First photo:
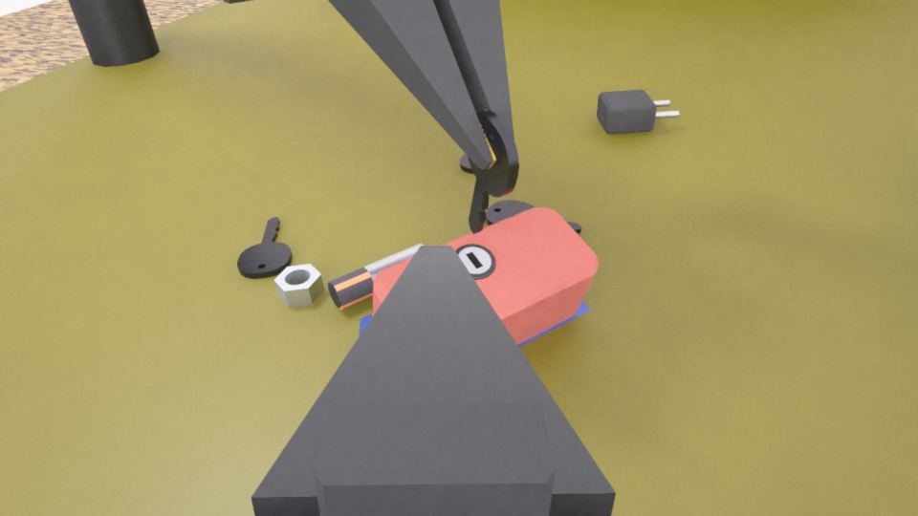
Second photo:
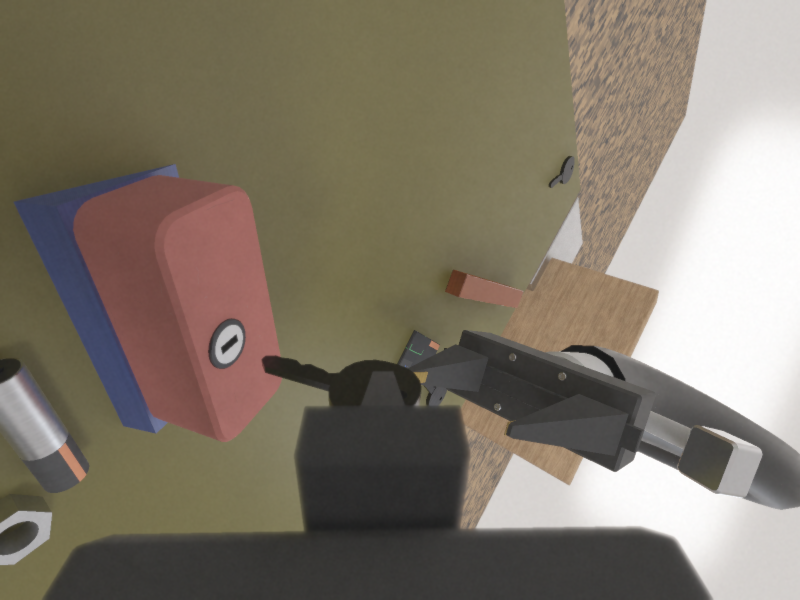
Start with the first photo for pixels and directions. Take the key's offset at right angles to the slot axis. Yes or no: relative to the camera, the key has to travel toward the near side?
Yes
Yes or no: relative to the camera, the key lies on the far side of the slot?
Yes
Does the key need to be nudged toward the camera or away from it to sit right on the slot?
Toward it
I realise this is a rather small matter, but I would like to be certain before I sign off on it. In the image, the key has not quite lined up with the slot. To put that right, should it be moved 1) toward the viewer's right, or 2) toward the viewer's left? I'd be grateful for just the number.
1
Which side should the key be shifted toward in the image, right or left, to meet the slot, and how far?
Right, 2.1 mm
